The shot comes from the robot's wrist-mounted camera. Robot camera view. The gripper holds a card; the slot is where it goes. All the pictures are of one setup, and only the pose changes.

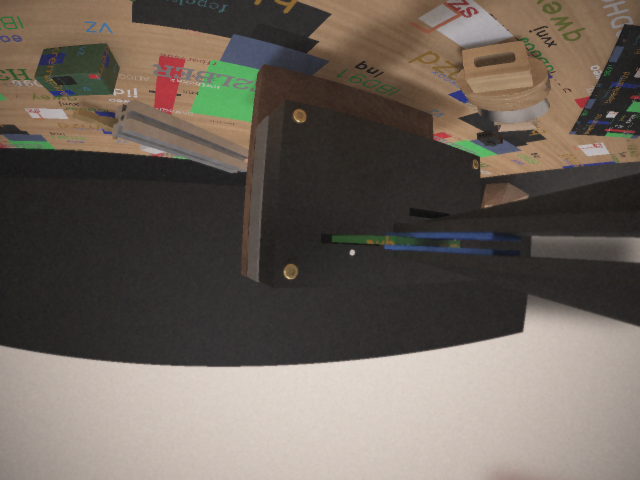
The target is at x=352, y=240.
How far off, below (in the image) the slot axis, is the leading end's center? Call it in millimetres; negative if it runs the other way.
0.0
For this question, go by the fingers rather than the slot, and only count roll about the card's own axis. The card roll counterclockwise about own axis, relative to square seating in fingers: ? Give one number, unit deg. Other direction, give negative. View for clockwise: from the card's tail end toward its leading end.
0
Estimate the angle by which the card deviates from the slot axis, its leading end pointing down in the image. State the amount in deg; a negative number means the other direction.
0
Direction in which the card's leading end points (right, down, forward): [-0.44, -0.02, 0.90]

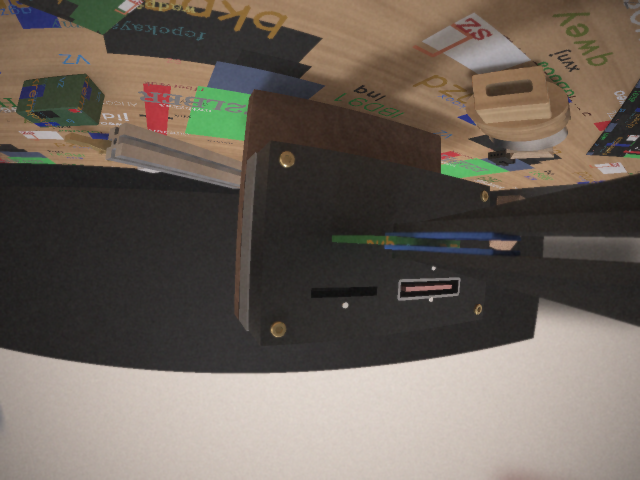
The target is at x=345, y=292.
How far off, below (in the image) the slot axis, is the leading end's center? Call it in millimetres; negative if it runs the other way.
-18.1
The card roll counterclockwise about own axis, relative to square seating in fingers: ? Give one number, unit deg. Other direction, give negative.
0
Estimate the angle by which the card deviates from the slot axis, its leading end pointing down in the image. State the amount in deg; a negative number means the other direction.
1
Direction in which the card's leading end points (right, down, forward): [-0.44, -0.02, 0.90]

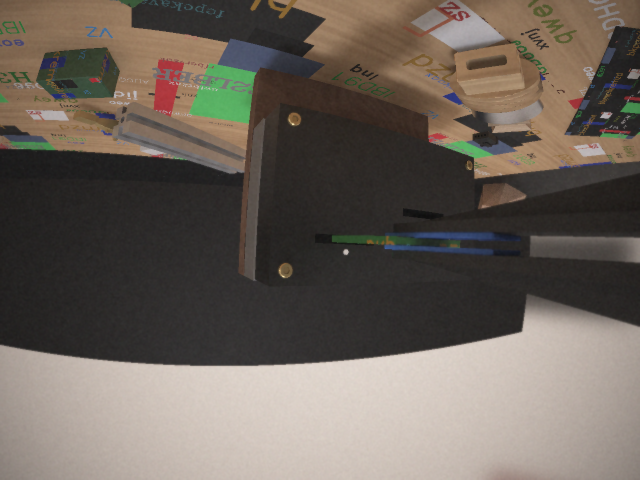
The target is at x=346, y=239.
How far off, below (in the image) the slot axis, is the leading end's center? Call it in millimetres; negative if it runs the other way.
0.0
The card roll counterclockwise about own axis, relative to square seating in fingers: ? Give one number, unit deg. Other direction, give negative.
0
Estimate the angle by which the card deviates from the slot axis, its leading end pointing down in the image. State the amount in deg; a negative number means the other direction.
0
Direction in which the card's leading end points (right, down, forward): [-0.44, -0.02, 0.90]

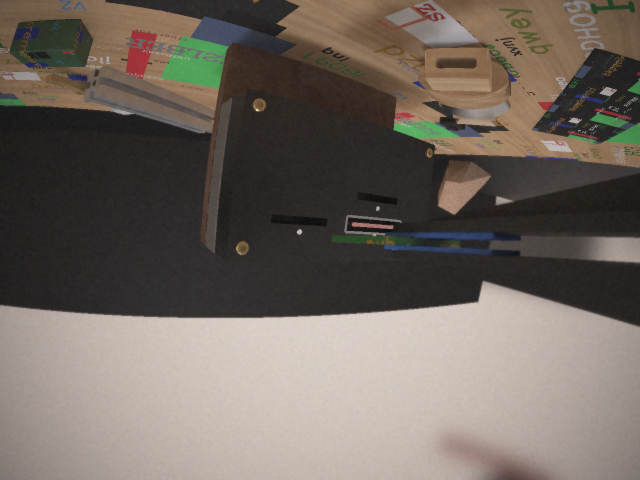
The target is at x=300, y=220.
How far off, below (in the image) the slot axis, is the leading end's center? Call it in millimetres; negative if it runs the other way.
1.0
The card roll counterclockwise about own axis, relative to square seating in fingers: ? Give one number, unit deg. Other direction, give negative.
0
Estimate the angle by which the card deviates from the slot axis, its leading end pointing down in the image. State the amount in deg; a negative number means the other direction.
8
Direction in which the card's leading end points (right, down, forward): [-0.44, -0.02, 0.90]

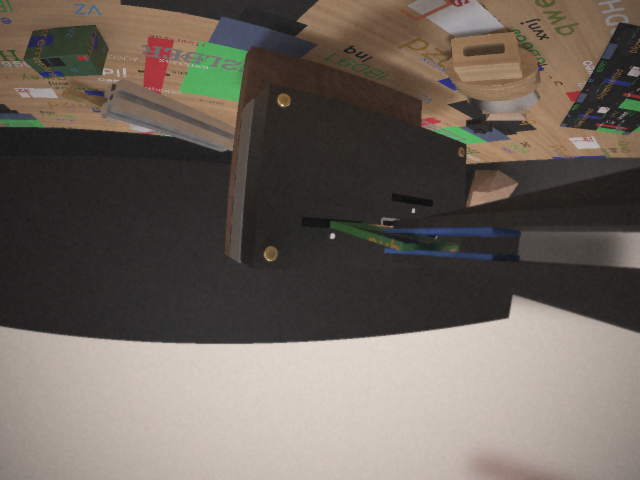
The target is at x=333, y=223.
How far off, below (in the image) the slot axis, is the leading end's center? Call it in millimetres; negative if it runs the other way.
0.1
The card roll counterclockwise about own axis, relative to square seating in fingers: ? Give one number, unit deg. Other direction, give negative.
1
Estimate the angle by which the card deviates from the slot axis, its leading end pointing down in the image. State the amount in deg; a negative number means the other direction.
-7
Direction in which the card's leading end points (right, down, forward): [-0.51, -0.21, 0.84]

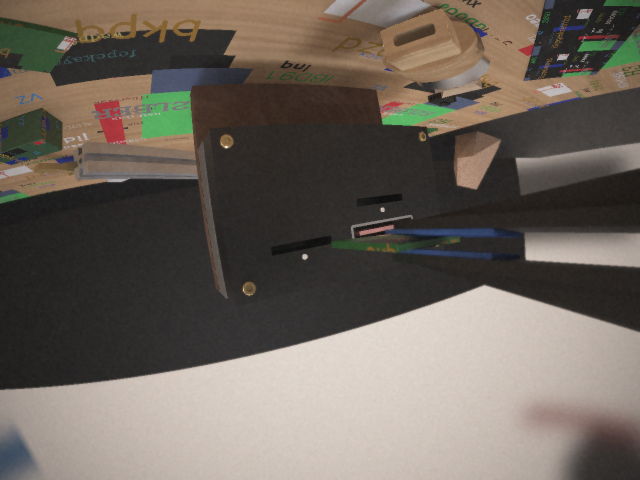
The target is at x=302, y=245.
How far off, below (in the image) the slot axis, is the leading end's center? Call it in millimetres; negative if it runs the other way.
-2.6
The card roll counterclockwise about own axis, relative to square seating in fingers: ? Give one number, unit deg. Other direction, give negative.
9
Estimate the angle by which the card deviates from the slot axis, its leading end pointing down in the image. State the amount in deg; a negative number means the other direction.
0
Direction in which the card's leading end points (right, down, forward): [-0.45, -0.01, 0.89]

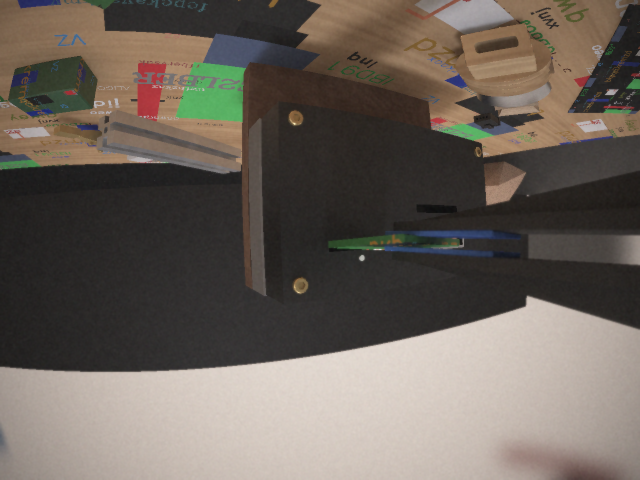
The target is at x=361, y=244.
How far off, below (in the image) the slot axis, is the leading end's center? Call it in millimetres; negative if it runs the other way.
0.4
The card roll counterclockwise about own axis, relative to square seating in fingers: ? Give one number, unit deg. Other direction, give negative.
0
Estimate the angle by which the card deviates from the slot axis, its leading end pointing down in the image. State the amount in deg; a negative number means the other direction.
4
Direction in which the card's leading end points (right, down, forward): [-0.54, 0.06, 0.84]
